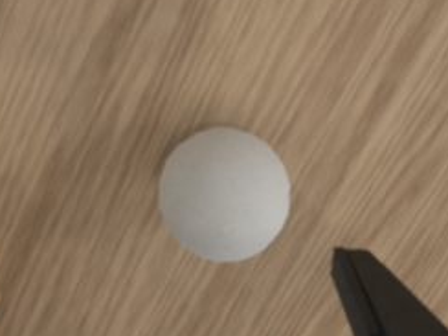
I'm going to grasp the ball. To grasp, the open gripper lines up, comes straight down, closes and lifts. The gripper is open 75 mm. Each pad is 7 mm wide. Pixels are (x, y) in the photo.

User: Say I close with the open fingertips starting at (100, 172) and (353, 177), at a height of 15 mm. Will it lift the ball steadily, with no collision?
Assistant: Yes
